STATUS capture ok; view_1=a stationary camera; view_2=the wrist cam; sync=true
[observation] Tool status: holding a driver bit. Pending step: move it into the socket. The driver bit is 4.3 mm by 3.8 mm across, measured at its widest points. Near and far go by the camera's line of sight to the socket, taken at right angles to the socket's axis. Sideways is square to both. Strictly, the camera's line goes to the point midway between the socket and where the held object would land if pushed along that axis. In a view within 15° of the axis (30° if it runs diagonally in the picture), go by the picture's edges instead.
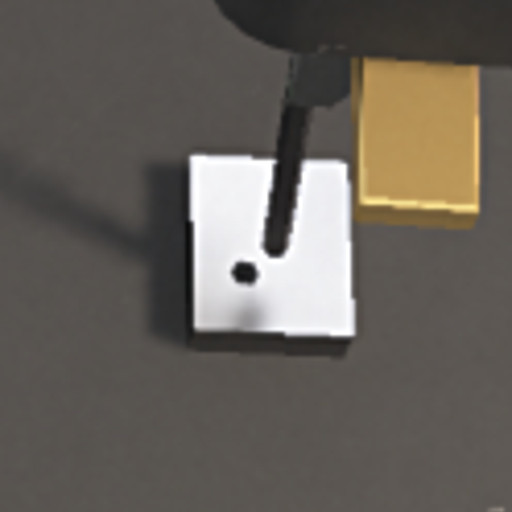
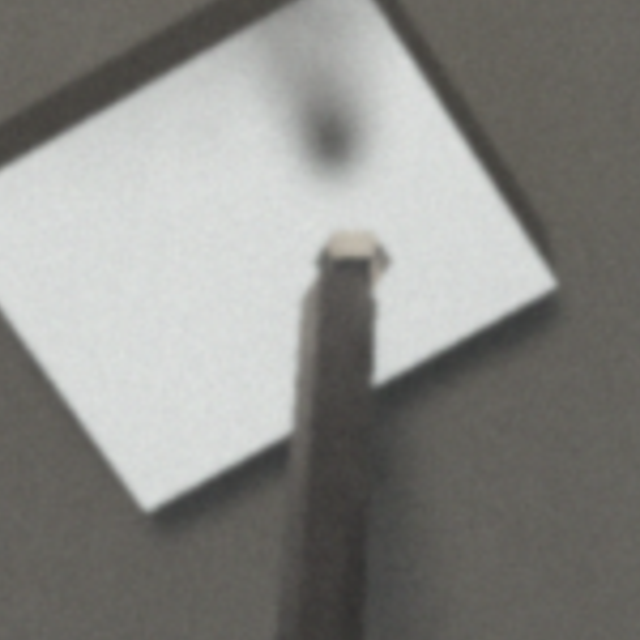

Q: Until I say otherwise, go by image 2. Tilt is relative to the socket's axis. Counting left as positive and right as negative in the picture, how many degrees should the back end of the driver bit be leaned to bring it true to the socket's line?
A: -3°

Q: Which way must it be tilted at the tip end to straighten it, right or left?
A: left

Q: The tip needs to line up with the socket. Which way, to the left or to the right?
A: right

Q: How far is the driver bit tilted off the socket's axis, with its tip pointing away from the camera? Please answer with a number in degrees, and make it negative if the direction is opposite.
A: -6

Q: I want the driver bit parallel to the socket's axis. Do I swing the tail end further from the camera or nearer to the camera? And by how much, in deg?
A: 6 degrees nearer

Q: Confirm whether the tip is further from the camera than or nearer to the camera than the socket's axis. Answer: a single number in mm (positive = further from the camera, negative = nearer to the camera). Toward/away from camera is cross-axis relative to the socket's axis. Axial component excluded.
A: -2.9

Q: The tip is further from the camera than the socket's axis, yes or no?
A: no

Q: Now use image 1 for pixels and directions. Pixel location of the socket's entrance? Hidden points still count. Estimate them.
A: (245, 273)

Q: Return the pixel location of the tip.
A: (275, 247)

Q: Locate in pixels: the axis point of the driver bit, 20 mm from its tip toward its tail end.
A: (286, 177)

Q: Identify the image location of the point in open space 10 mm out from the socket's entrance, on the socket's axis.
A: (254, 245)

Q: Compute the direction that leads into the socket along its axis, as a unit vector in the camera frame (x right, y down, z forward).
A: [-0.03, 0.45, 0.89]

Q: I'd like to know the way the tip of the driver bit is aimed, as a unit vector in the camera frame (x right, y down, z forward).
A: [0.04, 0.53, 0.84]

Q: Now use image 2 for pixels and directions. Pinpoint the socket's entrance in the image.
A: (352, 262)

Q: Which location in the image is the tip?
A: (339, 297)

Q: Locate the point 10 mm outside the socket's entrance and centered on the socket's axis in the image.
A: (356, 336)

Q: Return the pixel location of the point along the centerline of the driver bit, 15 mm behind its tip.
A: (330, 445)

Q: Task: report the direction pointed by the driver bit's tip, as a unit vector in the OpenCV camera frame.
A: [0.05, -0.44, 0.90]

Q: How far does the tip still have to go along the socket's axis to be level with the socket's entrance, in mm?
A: 10.7 mm

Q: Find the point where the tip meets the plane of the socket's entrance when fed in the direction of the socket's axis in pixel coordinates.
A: (336, 219)

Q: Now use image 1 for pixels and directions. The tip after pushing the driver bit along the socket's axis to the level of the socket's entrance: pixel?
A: (264, 277)

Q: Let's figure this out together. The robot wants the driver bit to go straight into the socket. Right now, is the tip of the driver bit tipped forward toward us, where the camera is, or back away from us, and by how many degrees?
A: Forward toward us, 4 degrees.

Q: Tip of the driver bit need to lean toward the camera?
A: No
